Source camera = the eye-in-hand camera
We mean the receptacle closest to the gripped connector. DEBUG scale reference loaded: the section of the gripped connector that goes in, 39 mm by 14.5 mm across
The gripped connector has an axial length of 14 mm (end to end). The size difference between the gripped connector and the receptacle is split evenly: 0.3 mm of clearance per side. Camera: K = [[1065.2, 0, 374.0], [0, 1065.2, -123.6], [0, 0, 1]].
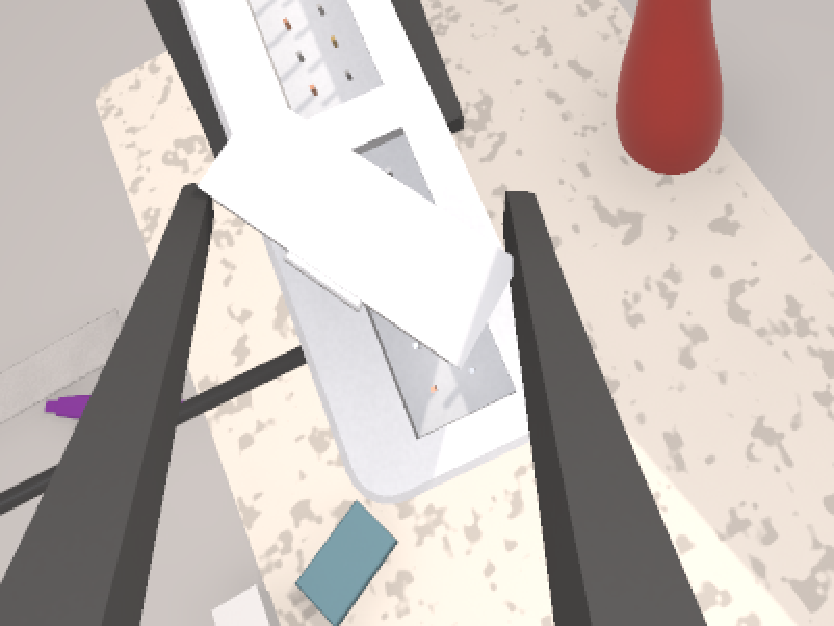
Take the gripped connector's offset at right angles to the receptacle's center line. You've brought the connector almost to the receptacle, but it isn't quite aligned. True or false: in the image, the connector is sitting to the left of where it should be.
True

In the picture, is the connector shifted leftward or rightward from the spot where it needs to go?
It's shifted leftward.

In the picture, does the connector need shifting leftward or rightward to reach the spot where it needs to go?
It needs shifting rightward.

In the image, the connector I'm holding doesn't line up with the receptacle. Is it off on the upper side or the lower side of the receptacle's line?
upper

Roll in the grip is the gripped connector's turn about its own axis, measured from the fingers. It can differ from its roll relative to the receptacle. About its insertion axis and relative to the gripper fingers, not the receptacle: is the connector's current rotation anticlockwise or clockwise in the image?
clockwise

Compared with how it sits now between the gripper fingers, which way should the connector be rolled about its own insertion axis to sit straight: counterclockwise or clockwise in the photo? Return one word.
counterclockwise

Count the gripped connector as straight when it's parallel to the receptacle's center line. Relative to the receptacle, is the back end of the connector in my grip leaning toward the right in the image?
Yes

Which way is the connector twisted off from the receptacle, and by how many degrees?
Counterclockwise, 34°
